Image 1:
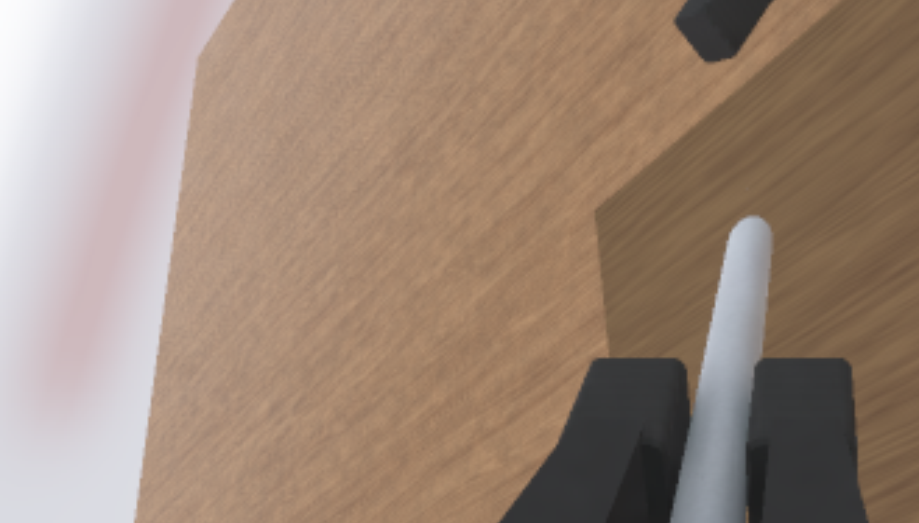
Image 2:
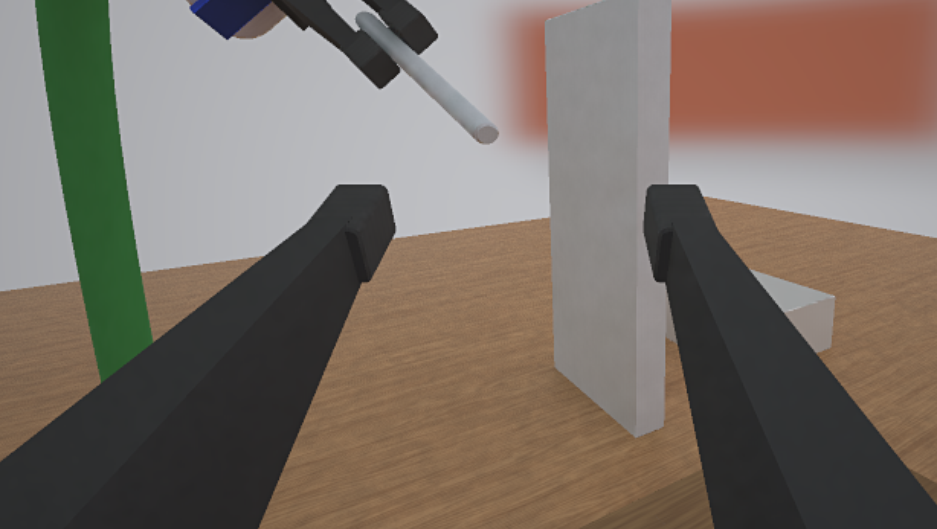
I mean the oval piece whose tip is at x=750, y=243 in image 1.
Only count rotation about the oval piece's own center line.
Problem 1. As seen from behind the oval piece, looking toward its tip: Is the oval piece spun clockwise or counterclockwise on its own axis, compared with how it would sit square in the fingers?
clockwise

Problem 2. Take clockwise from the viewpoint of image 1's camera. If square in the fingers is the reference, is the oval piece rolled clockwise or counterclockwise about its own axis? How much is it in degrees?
17 degrees clockwise

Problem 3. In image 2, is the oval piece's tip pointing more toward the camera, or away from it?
toward

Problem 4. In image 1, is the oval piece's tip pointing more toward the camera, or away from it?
away

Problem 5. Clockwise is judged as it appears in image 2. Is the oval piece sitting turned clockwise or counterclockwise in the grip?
counterclockwise
